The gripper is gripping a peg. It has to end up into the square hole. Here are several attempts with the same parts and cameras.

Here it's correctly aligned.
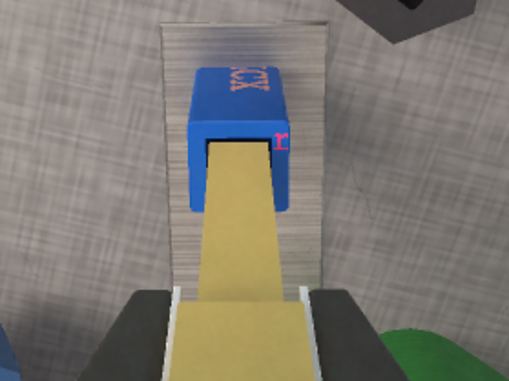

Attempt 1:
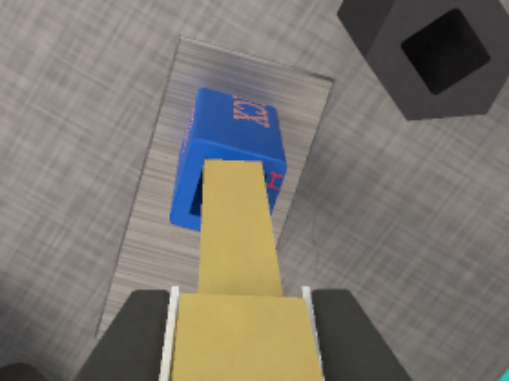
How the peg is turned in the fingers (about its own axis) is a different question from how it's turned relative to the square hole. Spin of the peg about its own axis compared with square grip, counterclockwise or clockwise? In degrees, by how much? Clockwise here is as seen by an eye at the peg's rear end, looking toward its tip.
Clockwise, 4 deg
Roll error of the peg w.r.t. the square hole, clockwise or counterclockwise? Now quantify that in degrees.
Counterclockwise, 13 deg
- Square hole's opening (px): (227, 194)
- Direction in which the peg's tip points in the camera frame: [0.00, -0.21, 0.98]
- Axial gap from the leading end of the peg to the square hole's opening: 3.2 mm

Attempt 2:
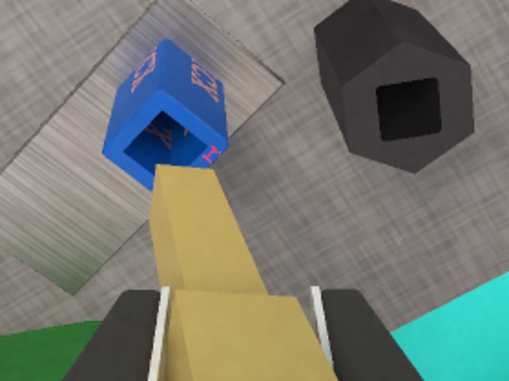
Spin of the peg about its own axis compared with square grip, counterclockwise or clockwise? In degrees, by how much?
Clockwise, 10 deg
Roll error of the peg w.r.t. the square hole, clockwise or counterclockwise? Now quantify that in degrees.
Counterclockwise, 33 deg
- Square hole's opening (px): (165, 149)
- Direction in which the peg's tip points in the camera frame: [-0.16, -0.18, 0.97]
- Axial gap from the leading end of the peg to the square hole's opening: 13.2 mm

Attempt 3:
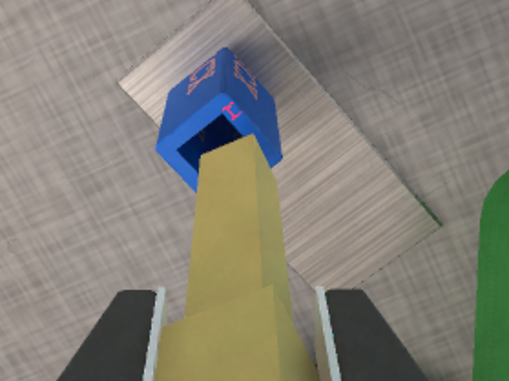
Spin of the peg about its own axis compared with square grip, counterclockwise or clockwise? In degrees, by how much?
Counterclockwise, 24 deg
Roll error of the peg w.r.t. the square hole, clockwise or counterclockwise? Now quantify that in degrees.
Clockwise, 16 deg
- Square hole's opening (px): (218, 153)
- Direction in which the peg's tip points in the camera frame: [0.02, -0.29, 0.96]
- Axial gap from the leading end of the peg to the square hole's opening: 11.0 mm
